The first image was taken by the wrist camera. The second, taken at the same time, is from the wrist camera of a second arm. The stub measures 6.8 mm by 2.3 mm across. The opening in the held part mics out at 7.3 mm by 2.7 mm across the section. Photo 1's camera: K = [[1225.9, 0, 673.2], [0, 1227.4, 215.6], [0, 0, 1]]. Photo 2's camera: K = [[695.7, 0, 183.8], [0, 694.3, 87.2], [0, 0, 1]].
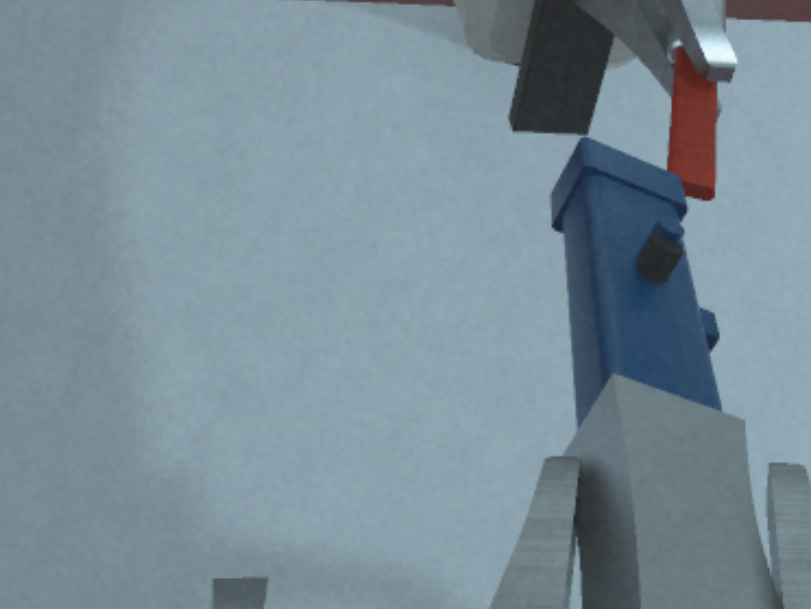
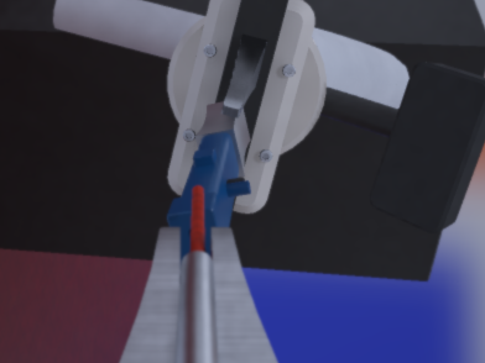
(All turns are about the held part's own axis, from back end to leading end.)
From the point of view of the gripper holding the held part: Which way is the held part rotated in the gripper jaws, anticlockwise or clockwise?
Clockwise
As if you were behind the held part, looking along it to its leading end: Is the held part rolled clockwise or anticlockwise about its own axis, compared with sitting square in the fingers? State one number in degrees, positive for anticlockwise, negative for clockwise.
-26.3
